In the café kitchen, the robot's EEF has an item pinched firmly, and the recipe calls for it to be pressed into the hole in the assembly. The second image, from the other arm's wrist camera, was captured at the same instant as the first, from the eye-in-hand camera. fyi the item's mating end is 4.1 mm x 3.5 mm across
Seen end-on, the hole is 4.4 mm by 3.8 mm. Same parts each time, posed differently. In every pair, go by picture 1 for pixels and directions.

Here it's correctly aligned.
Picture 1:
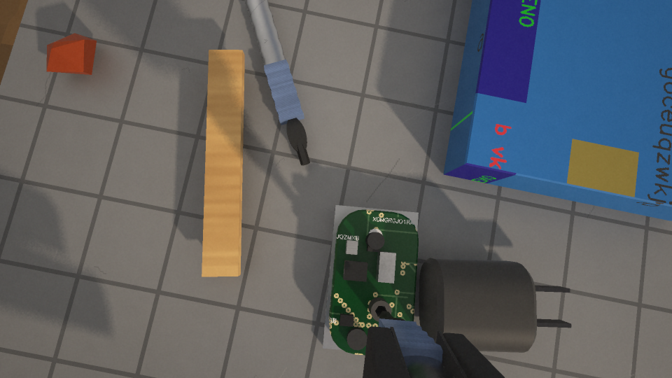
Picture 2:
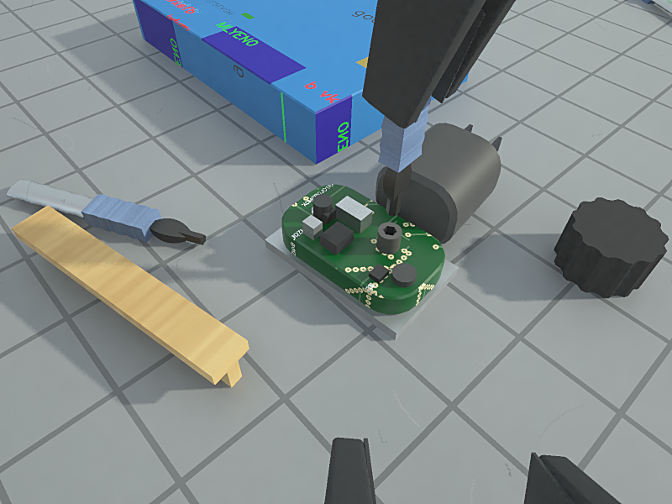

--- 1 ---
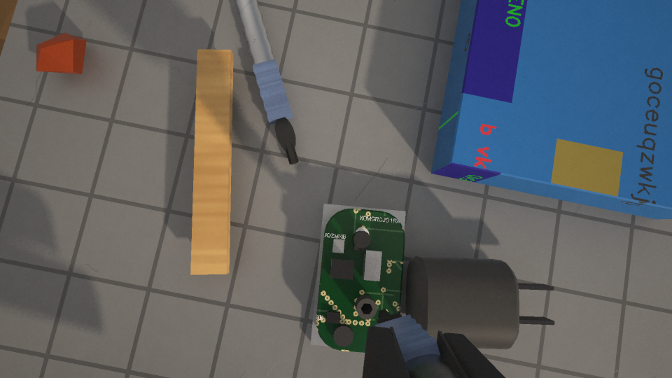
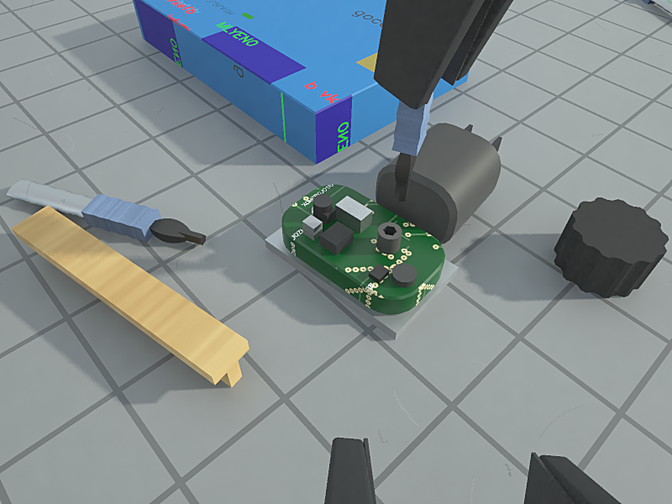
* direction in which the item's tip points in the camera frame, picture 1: [-0.05, 0.10, 0.99]

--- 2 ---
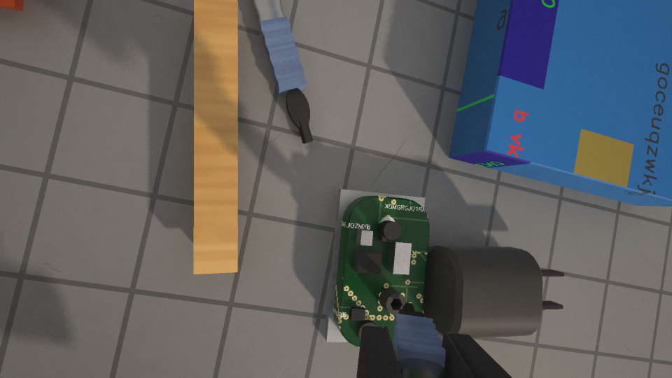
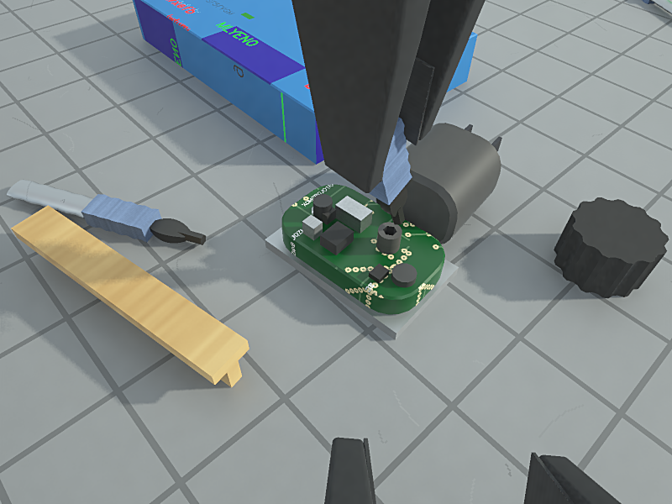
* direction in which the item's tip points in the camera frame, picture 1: [0.14, 0.04, 0.99]

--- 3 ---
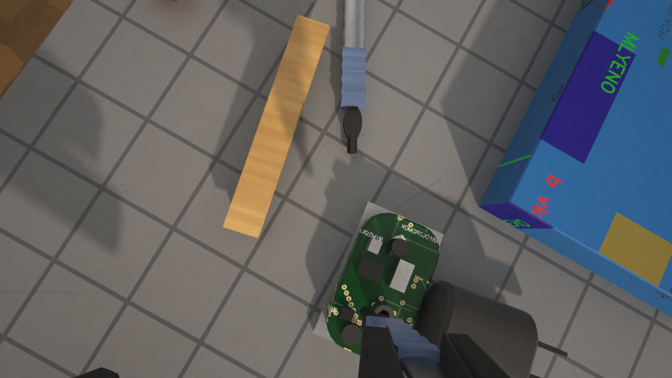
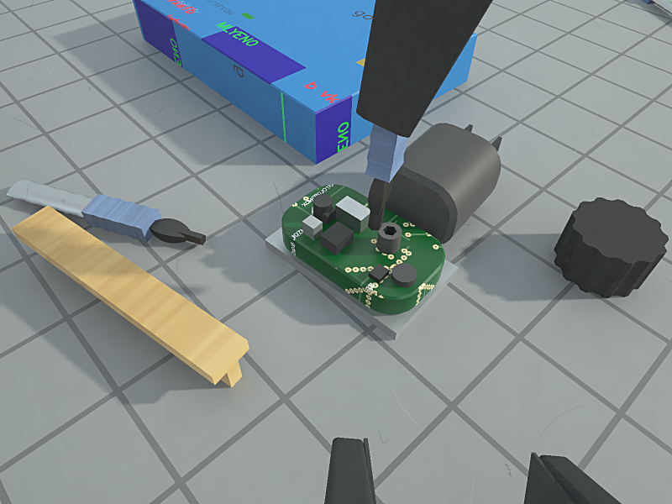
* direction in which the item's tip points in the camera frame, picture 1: [-0.17, 0.07, 0.98]

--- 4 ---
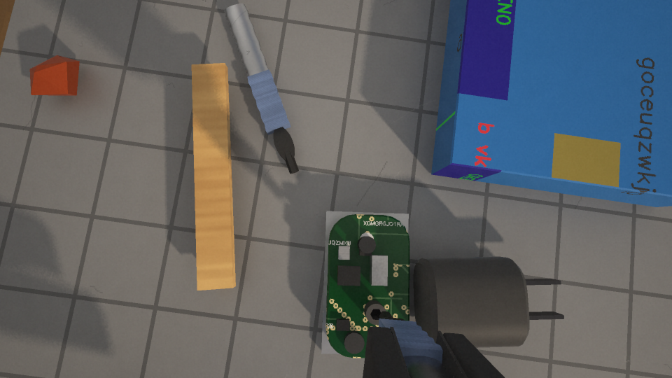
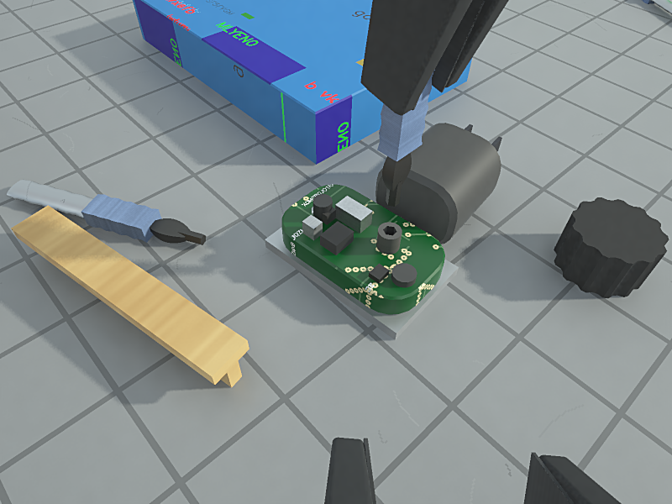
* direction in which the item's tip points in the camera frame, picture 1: [-0.03, 0.12, 0.99]

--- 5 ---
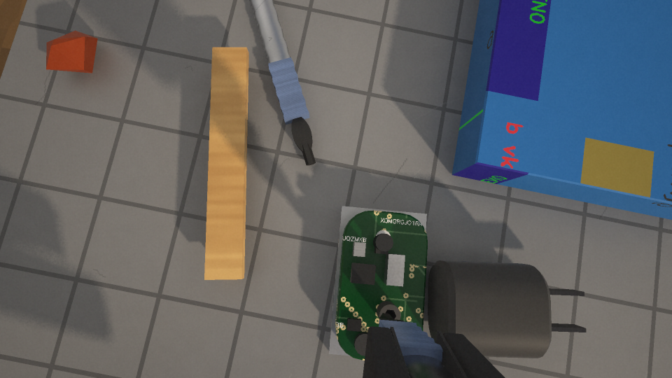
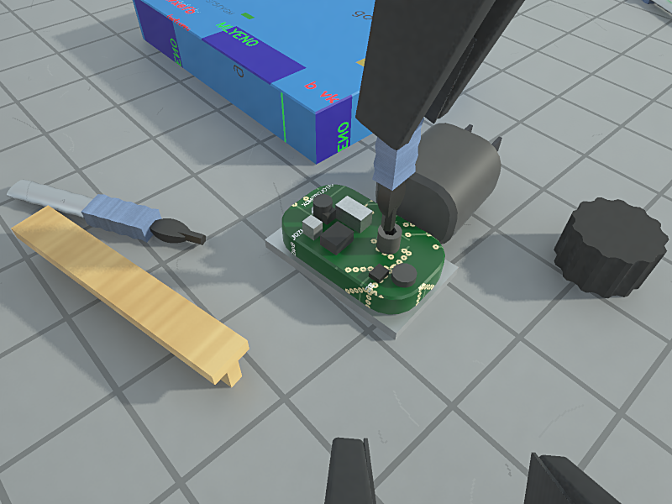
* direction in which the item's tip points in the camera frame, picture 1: [-0.03, 0.13, 0.99]
